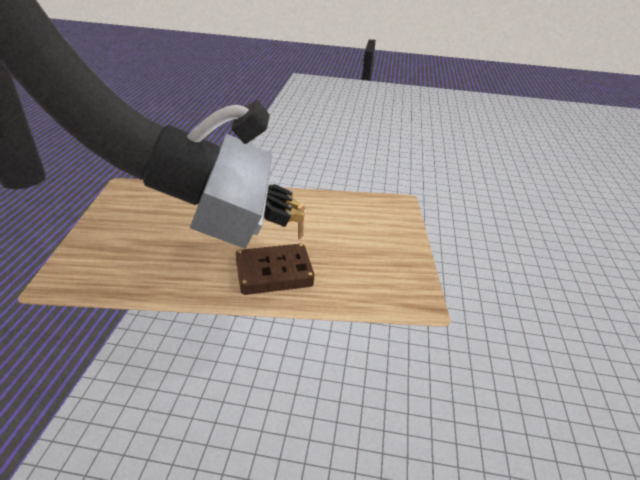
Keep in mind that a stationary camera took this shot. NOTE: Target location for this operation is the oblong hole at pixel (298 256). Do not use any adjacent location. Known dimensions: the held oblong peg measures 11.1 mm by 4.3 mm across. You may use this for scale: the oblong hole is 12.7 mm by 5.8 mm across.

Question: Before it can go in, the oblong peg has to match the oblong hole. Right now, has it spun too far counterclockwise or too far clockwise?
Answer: clockwise

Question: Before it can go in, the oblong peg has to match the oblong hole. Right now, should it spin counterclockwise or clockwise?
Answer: counterclockwise

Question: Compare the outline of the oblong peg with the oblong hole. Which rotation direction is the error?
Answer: Clockwise

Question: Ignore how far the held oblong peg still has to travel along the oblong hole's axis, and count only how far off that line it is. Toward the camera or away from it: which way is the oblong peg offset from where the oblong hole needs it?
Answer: Away

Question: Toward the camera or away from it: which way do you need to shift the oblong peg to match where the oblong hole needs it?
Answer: Toward

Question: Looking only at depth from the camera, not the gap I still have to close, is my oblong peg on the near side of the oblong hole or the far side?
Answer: It's on the far side.

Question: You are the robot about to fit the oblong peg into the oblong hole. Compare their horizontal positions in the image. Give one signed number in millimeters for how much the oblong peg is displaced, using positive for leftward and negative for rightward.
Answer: -2.5 mm
